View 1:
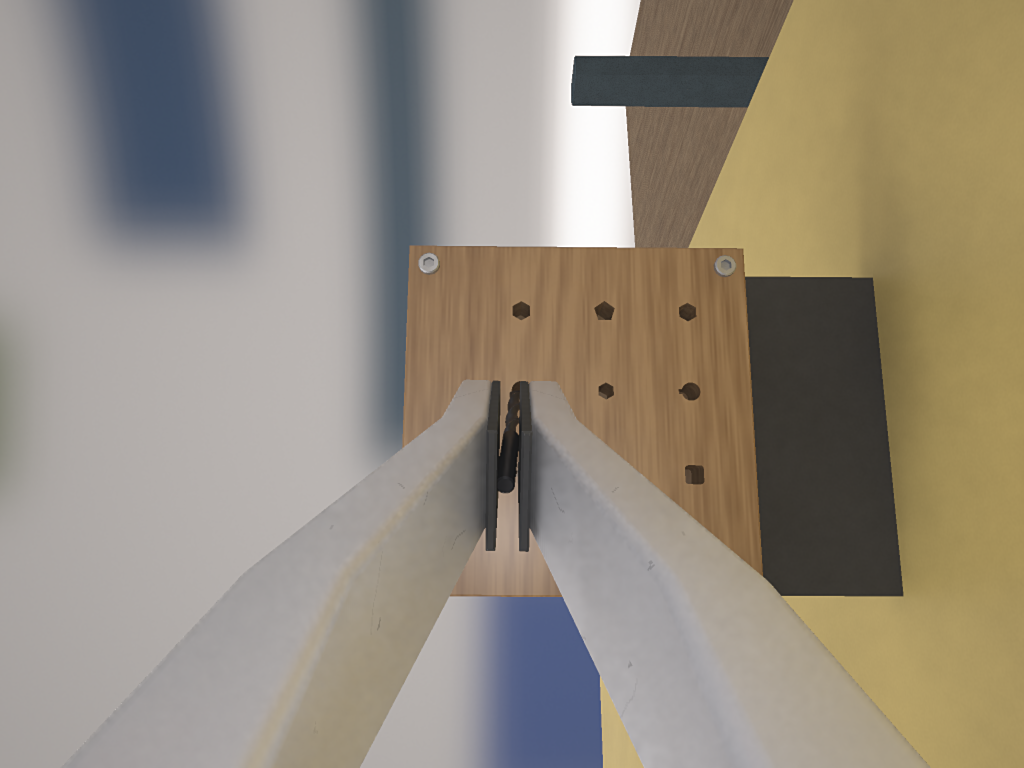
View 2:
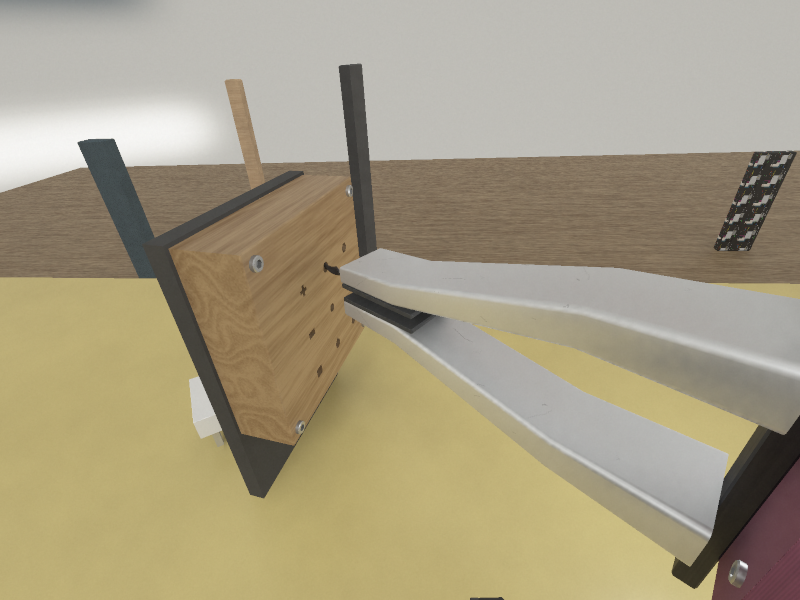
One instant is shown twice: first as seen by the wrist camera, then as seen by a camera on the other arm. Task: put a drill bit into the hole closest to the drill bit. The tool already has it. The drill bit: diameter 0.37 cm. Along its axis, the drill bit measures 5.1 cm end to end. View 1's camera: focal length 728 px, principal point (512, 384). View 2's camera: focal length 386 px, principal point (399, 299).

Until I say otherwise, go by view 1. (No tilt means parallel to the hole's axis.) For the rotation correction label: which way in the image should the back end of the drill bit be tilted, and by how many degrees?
Right, 3°
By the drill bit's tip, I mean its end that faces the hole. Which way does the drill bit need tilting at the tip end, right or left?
Left
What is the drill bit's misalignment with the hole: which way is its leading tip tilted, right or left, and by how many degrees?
Right, 3 degrees
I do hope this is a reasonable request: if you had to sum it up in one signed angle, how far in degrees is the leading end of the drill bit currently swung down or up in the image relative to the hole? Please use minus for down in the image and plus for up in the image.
+31°
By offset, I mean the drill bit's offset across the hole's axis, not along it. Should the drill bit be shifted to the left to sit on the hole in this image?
No
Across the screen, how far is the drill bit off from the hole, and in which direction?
1.1 mm to the left
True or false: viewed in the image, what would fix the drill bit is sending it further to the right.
True
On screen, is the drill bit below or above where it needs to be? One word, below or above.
below
